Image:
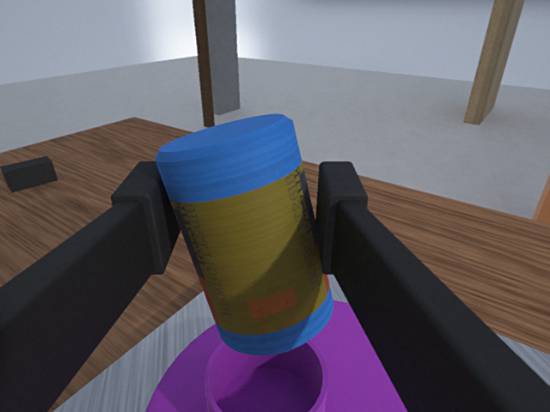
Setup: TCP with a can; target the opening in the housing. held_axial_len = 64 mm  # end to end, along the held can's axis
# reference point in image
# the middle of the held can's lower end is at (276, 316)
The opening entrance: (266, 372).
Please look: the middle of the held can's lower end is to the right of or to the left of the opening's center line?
right

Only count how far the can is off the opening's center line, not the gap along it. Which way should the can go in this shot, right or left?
It should go left.

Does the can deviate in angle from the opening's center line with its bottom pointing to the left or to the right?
right

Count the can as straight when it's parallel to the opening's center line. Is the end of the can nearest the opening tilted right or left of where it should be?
right
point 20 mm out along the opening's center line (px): (265, 333)

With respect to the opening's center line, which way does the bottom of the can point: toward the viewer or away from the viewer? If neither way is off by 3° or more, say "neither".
toward

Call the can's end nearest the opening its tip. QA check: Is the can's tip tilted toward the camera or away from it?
The tip is tilted 8° toward the camera.
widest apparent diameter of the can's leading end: 106 px
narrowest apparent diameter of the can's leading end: 65 px

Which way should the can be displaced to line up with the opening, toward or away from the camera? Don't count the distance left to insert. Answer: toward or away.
toward

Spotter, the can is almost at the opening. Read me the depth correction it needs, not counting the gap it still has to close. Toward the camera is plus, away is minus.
+3.7 mm
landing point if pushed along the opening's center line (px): (276, 363)
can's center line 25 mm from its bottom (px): (257, 252)
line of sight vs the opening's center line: 37°

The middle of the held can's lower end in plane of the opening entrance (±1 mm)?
no
